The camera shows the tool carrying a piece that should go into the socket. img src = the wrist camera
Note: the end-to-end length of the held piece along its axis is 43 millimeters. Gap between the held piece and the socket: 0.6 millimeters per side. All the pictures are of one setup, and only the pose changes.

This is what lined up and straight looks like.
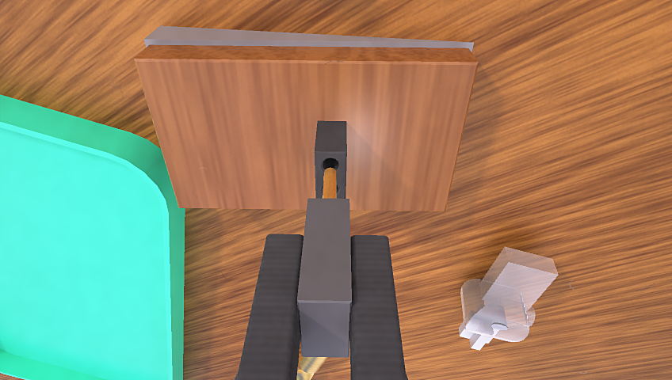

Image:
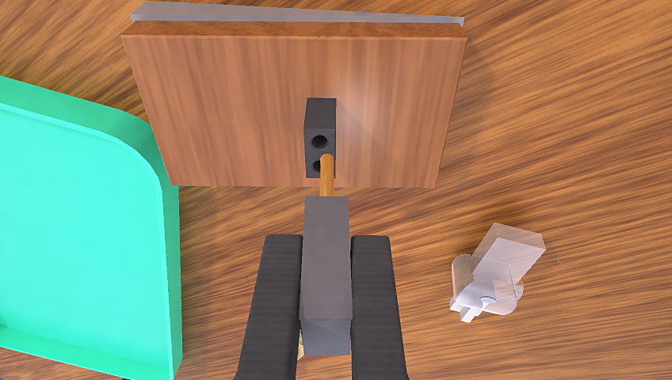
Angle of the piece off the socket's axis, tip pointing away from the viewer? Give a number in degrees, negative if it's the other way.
-8

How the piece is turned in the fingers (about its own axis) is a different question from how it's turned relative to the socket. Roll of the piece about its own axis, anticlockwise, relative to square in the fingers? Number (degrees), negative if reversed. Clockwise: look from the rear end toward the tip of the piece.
0

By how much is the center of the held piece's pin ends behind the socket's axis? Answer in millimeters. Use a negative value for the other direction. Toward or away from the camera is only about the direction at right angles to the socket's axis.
-1.2
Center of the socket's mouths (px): [320, 155]
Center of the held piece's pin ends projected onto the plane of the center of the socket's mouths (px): [327, 152]

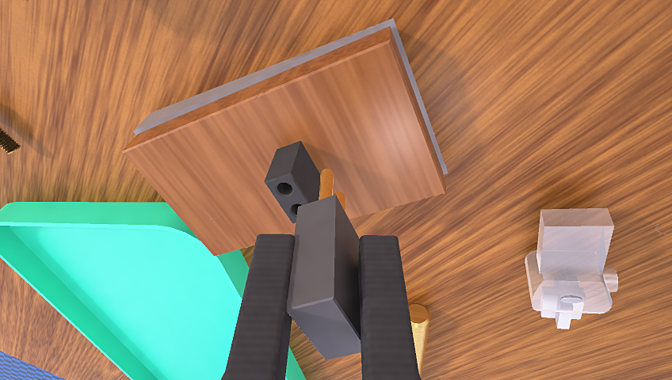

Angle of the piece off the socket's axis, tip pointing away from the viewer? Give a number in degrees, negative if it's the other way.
1

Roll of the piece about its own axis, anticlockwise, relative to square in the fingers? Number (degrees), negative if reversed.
23

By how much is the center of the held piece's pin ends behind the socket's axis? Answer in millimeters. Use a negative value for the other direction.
-9.7
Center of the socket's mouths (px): [291, 200]
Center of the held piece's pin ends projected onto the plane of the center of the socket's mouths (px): [333, 181]

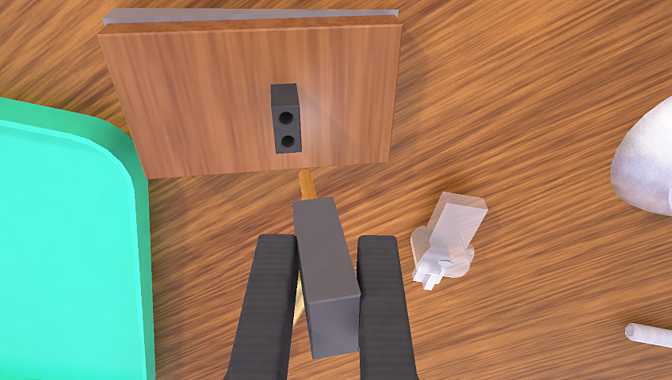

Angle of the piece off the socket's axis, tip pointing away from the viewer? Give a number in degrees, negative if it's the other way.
0

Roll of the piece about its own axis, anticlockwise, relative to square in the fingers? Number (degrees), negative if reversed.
1

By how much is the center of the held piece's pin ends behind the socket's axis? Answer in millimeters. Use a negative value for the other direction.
2.6
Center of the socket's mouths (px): [287, 130]
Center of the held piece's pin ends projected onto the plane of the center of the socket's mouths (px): [299, 137]

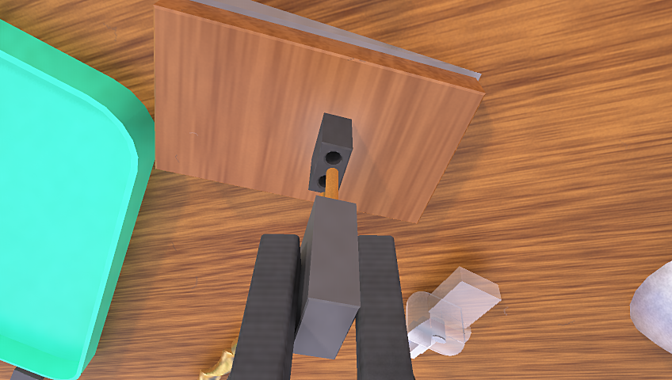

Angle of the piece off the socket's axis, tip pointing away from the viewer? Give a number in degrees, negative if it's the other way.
0

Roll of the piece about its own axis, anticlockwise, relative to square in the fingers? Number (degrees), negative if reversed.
-14

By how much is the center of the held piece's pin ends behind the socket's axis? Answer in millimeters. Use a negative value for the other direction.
0.5
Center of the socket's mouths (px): [329, 171]
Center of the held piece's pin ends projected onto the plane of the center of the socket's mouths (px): [329, 172]

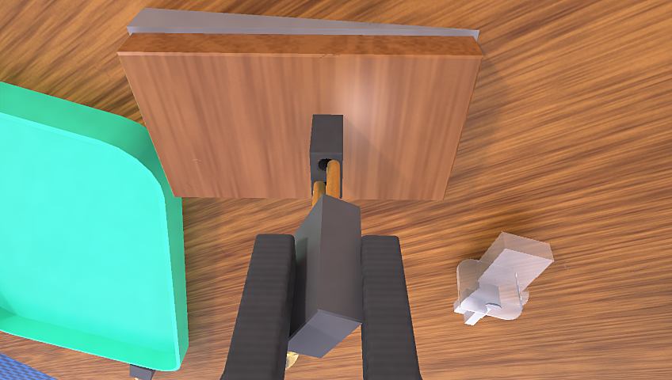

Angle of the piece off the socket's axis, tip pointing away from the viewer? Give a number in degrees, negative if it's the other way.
0

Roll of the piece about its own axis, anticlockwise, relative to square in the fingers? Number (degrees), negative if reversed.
-27

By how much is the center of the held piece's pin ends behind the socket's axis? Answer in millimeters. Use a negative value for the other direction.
-1.6
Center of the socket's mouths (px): [326, 177]
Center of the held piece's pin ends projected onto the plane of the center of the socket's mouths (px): [326, 173]

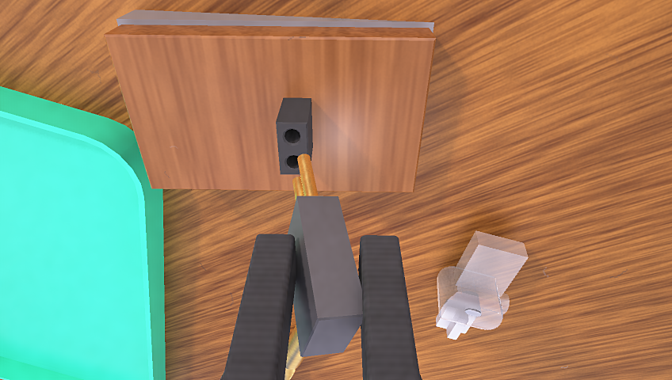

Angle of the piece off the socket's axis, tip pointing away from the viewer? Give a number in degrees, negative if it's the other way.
-12

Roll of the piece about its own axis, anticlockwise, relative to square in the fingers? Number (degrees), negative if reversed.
-13

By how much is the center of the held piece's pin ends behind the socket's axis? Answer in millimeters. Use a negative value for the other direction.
-0.9
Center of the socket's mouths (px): [293, 150]
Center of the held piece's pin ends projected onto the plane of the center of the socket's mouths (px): [304, 149]

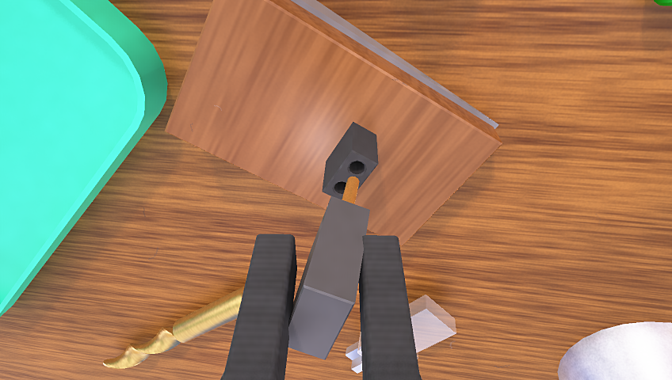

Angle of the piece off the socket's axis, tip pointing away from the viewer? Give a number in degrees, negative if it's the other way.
4

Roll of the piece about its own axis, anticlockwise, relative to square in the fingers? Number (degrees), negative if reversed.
-17

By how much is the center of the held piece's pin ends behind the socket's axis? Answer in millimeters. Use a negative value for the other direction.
-0.2
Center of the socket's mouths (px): [349, 178]
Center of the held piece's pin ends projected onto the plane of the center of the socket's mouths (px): [348, 178]
